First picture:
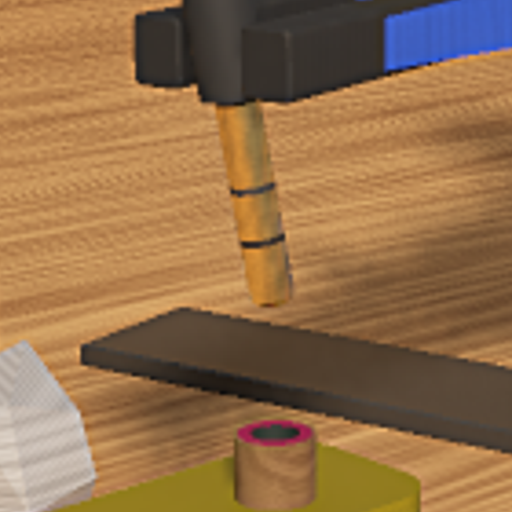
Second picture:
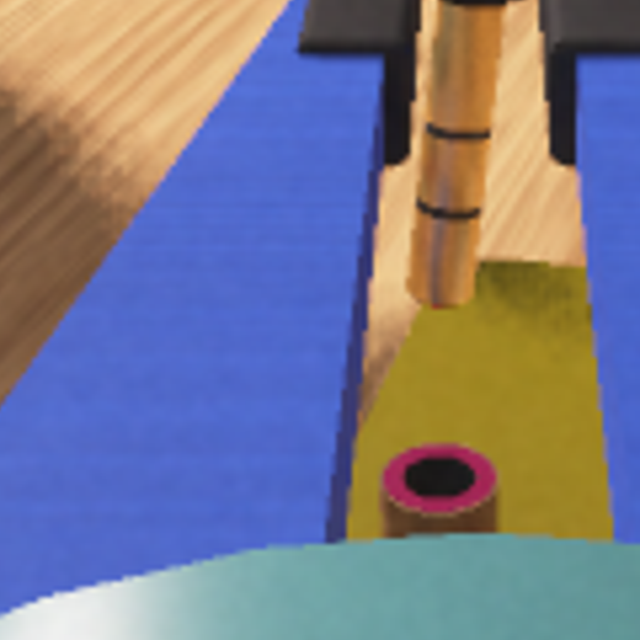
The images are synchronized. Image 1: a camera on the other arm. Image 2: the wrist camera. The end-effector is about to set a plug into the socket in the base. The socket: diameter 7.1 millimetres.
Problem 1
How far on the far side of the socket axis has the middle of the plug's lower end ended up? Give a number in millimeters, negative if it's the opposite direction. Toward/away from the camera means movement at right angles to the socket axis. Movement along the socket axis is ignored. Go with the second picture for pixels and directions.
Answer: 0
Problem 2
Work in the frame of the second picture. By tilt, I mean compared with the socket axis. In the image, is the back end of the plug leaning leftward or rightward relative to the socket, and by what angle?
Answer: Rightward, 6°
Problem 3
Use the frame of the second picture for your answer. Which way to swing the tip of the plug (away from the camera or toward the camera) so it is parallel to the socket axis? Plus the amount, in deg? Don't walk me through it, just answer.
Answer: 7° away
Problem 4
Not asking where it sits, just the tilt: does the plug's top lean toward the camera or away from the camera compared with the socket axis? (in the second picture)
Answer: away
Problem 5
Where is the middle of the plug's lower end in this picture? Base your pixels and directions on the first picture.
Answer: (273, 302)
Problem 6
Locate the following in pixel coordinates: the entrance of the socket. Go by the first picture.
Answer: (275, 433)
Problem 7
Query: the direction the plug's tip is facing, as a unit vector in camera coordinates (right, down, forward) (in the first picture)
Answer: [0.16, 0.96, 0.25]
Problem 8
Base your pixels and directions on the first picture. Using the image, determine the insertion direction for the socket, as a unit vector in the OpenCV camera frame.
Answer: [0.00, 0.98, 0.21]
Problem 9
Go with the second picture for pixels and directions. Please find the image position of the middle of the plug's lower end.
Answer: (438, 299)
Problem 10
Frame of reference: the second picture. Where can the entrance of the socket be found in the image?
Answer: (439, 477)
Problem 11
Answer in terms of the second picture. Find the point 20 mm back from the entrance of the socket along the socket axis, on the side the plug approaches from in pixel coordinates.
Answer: (438, 291)
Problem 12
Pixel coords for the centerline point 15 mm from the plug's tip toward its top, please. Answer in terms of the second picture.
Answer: (455, 146)
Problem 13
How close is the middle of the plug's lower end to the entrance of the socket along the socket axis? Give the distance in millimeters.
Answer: 19 mm
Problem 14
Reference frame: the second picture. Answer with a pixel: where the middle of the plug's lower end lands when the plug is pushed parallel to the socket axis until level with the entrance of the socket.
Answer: (439, 477)
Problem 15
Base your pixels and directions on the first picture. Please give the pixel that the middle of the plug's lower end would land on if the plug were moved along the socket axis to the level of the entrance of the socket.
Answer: (274, 433)
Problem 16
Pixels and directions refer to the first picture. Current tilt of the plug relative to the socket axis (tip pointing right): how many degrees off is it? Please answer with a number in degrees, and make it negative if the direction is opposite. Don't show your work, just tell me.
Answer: 9
